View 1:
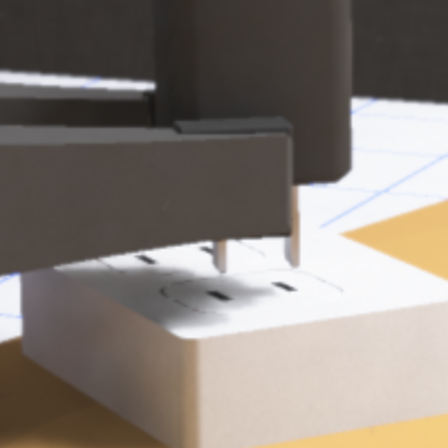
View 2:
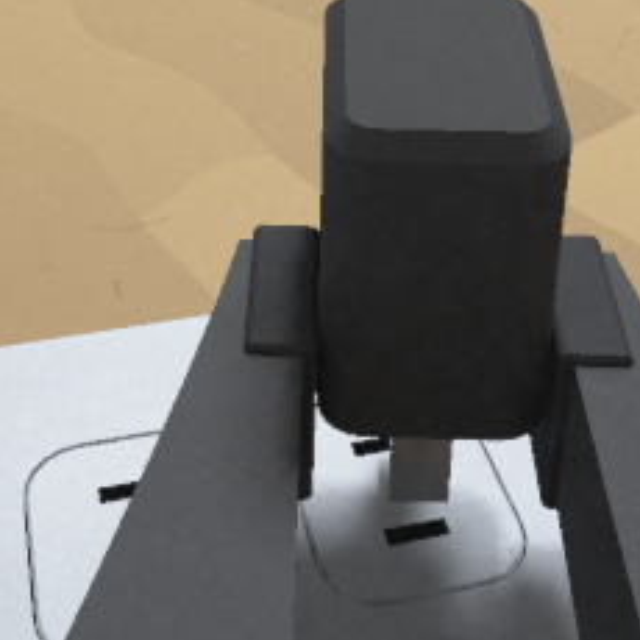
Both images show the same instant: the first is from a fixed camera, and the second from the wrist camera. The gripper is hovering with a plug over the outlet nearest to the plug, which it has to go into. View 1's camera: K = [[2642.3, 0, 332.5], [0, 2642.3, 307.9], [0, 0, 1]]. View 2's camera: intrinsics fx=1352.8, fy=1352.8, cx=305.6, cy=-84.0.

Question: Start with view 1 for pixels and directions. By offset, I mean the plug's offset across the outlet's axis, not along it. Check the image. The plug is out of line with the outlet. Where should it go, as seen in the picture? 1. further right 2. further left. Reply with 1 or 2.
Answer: 2
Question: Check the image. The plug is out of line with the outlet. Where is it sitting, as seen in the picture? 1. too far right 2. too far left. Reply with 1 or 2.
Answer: 1
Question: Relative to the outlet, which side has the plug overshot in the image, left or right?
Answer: Right
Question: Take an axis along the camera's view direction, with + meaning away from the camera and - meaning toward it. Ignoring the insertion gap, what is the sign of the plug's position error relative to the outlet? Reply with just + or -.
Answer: -
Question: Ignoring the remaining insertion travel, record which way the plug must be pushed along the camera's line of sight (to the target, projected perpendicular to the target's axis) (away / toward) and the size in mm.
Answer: Away, 1.4 mm
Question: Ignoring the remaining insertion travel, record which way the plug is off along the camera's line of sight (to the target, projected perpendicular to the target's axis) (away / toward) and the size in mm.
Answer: Toward, 1.4 mm
